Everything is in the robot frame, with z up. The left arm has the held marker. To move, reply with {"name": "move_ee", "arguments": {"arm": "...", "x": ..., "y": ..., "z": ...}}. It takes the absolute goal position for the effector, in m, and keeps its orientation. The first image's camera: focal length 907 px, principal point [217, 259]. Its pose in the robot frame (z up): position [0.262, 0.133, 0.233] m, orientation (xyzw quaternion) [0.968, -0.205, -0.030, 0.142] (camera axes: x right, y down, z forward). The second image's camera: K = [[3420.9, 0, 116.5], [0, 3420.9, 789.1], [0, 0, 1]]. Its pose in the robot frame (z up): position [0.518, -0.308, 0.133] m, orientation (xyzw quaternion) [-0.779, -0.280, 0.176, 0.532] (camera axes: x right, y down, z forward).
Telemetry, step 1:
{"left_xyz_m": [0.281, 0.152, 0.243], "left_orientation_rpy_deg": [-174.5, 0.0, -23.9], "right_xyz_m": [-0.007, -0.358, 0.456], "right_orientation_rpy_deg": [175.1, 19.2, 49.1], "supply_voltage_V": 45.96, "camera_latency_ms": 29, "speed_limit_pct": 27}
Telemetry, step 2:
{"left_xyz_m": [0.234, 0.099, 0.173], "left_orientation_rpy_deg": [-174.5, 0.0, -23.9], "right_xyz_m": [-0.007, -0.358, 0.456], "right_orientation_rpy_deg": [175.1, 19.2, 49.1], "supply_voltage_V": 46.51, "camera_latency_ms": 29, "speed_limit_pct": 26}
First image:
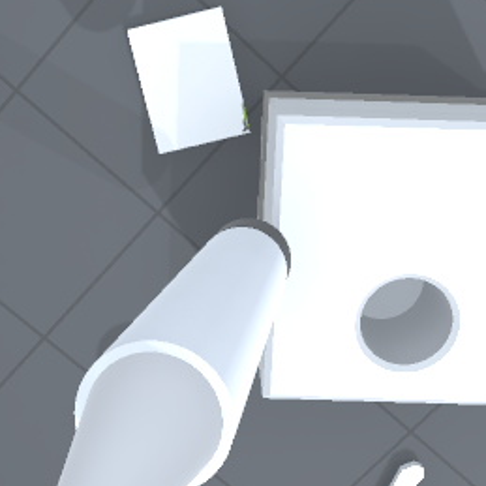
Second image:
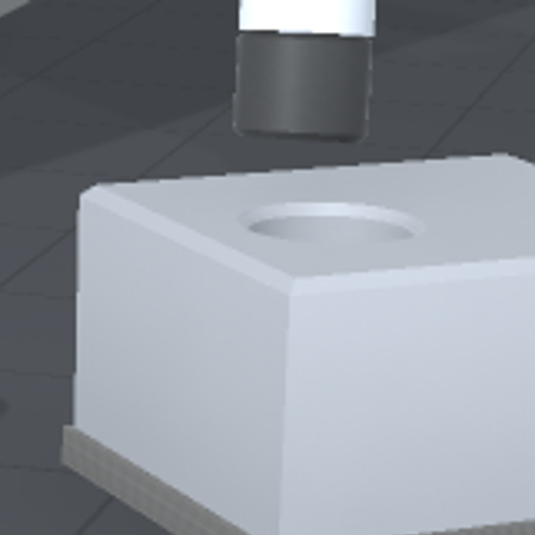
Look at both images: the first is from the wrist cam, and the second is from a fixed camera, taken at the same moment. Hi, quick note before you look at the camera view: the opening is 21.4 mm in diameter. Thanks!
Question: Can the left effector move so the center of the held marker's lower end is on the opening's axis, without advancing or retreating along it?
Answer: {"name": "move_ee", "arguments": {"arm": "left", "x": 0.261, "y": 0.069, "z": 0.173}}
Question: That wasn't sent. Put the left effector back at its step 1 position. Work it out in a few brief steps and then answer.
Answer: Now at [0.234, 0.099, 0.173]
Move by [0.047, 0.053, 0.070]
x: 0.234 + 0.047 = 0.281
y: 0.099 + 0.053 = 0.152
z: 0.173 + 0.070 = 0.243
Final answer: {"name": "move_ee", "arguments": {"arm": "left", "x": 0.281, "y": 0.152, "z": 0.243}}
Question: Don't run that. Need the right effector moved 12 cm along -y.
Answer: {"name": "move_ee", "arguments": {"arm": "right", "x": -0.007, "y": -0.478, "z": 0.456}}
